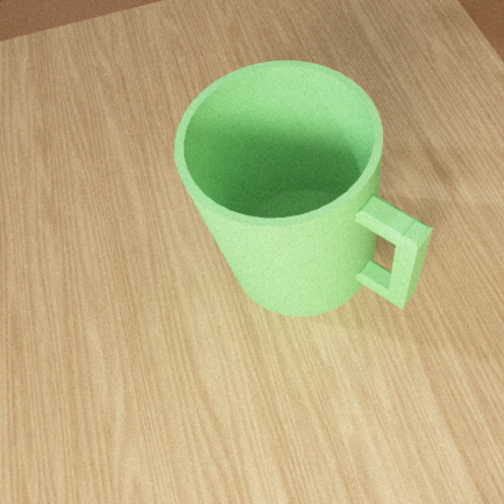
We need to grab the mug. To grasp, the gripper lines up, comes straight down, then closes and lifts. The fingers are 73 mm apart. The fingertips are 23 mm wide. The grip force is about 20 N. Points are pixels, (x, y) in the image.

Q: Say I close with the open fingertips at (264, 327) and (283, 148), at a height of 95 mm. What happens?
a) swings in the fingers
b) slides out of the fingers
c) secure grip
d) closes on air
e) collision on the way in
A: c
